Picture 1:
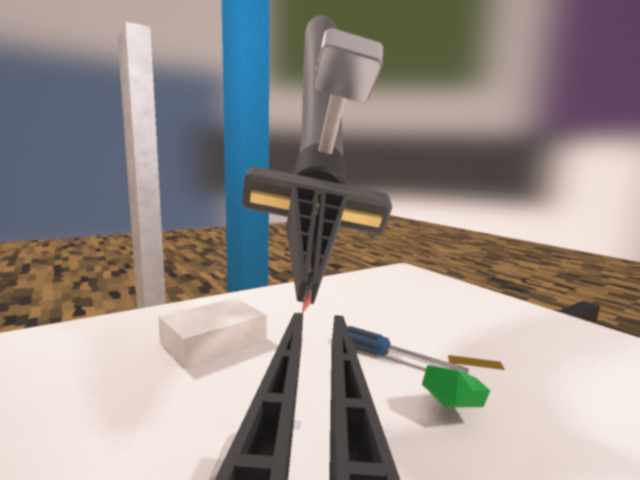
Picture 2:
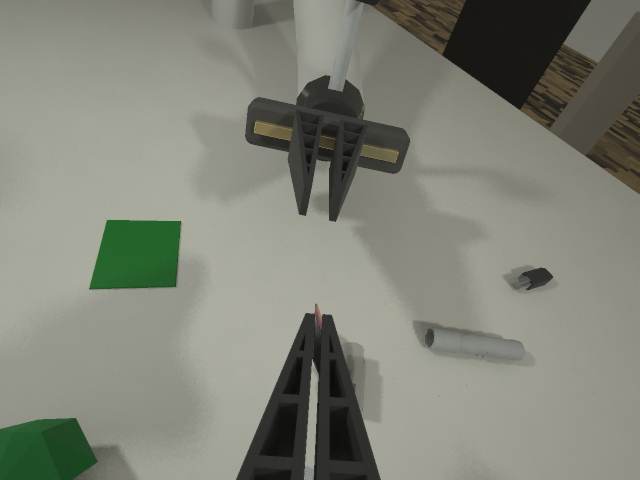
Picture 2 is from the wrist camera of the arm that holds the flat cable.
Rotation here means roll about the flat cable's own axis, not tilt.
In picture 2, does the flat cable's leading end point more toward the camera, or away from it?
away

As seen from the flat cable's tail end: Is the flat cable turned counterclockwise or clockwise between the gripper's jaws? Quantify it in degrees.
counterclockwise, 20°
